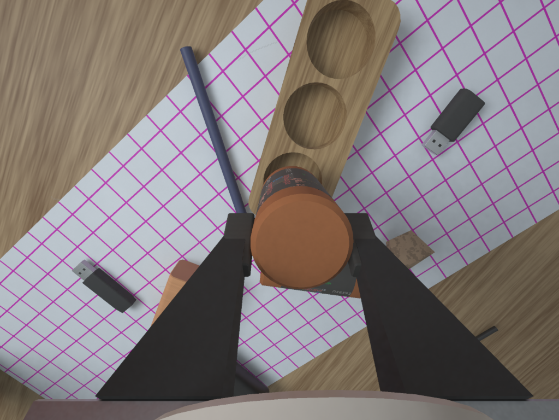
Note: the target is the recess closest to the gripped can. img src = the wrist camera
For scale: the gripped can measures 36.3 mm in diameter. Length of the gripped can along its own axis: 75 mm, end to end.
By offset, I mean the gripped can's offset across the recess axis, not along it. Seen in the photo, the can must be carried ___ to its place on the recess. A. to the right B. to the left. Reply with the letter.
A

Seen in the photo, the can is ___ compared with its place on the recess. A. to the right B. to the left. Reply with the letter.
B

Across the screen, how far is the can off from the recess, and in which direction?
1.4 mm to the left

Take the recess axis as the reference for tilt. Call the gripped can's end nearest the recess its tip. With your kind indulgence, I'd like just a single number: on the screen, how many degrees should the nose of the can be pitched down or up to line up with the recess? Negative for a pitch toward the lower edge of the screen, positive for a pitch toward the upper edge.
+2.5°

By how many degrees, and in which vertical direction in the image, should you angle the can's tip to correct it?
2.5° up

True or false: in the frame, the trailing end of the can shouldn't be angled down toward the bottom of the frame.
False

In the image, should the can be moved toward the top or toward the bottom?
Top

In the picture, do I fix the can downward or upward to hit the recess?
Fix it upward in the picture.
